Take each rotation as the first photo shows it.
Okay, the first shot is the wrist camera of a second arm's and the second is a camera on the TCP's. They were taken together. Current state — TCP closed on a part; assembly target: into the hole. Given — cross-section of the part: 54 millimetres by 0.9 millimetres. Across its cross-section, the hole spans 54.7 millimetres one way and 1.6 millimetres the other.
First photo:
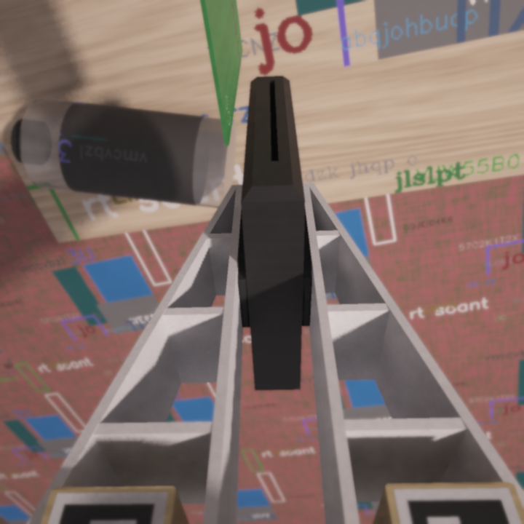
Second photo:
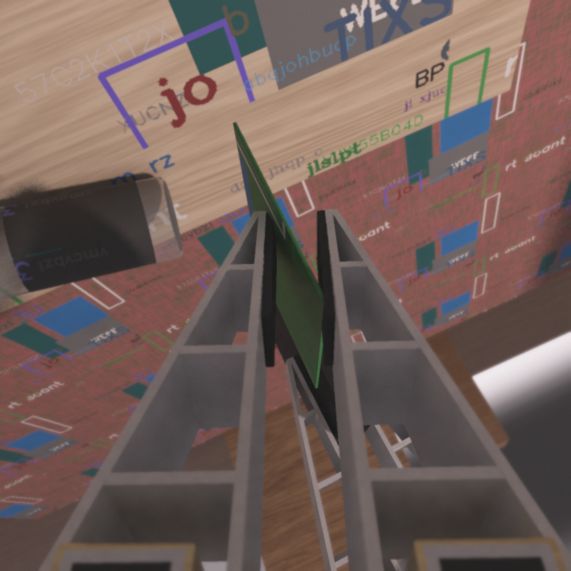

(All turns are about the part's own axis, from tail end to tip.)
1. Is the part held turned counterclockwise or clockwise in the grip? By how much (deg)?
Counterclockwise, 23 deg

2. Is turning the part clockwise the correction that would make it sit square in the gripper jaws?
Yes
